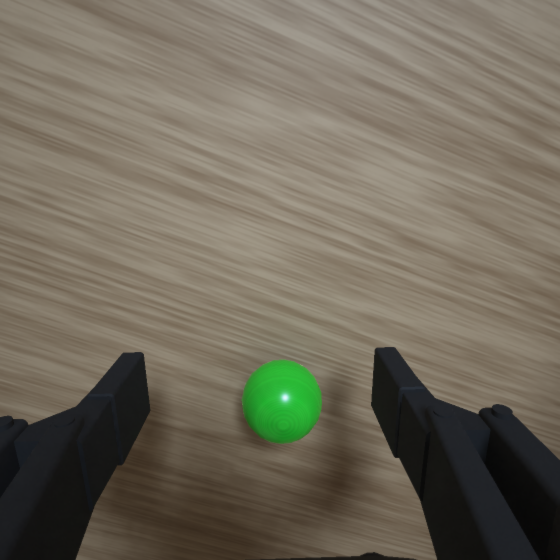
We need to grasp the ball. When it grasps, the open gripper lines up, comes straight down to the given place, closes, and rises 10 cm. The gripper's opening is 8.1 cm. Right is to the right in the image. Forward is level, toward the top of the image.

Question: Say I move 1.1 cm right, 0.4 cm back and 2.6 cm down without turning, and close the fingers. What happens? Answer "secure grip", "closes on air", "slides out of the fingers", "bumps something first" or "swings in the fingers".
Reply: slides out of the fingers

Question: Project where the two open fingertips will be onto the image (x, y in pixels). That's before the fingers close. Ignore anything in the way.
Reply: [192, 357] and [380, 353]
